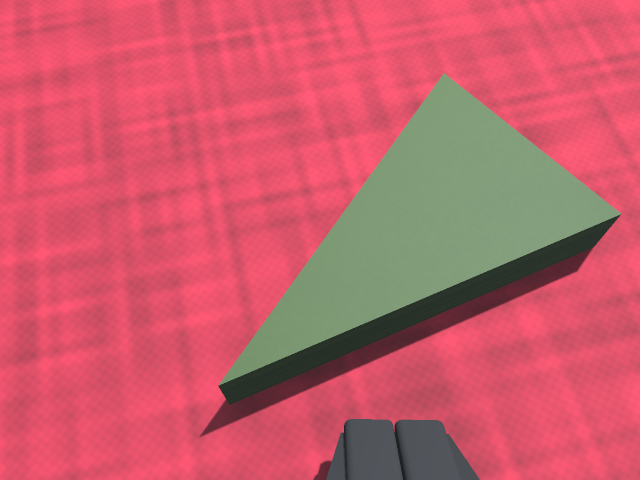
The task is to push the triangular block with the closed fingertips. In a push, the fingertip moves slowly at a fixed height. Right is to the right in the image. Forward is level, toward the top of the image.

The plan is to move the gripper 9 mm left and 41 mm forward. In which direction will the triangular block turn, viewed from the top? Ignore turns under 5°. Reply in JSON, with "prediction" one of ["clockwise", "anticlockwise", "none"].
{"prediction": "clockwise"}

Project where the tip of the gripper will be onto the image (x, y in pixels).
(330, 225)

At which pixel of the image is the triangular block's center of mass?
(431, 227)

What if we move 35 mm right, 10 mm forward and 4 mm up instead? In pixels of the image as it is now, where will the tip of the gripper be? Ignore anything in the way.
(615, 380)
